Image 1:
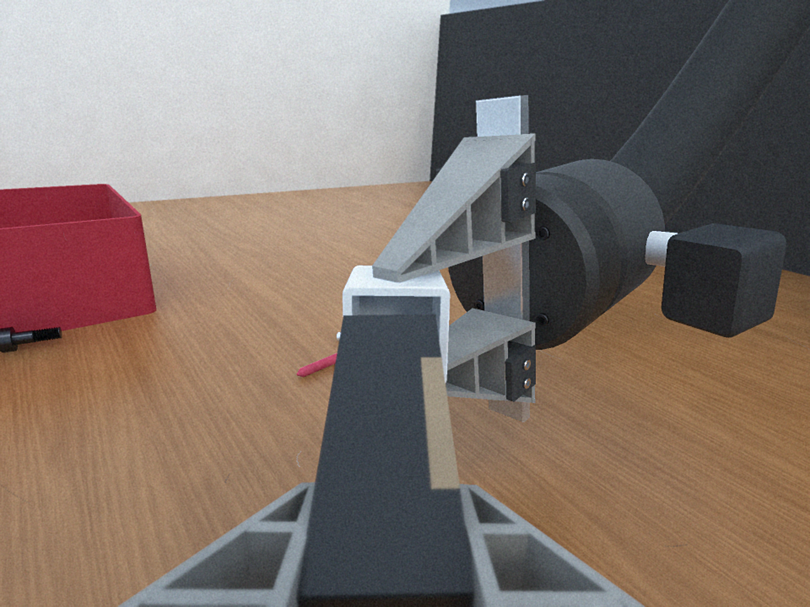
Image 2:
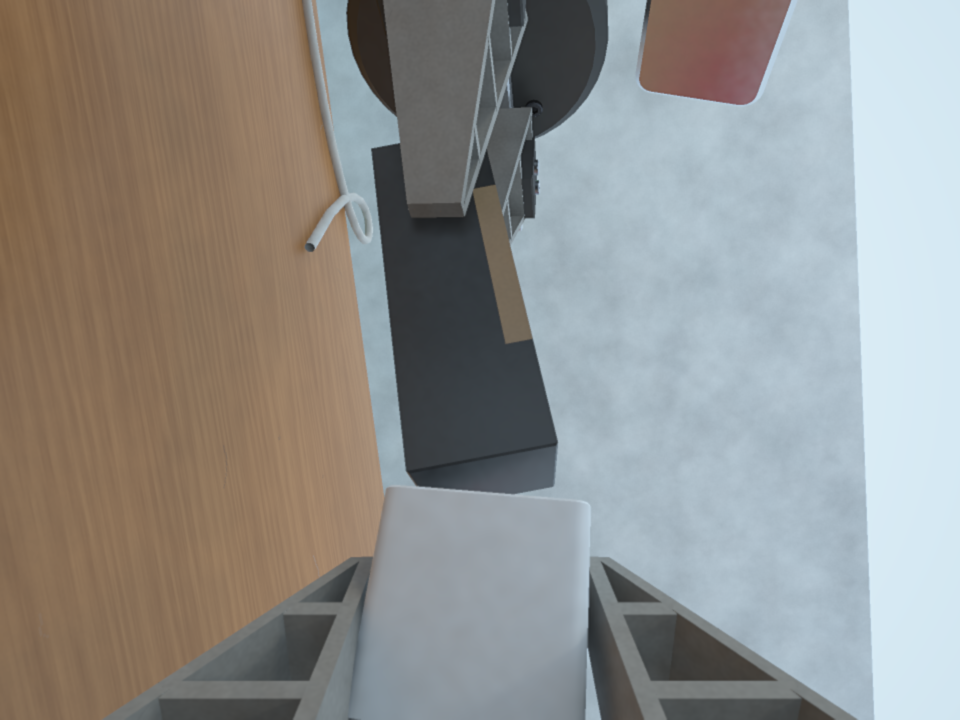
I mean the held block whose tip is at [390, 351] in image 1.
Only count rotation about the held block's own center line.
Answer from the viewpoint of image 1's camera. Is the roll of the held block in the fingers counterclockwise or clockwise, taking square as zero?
Counterclockwise
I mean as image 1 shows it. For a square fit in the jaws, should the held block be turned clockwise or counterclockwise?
Clockwise
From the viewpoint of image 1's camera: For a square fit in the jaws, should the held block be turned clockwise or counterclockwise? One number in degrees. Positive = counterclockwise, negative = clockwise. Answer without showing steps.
-2
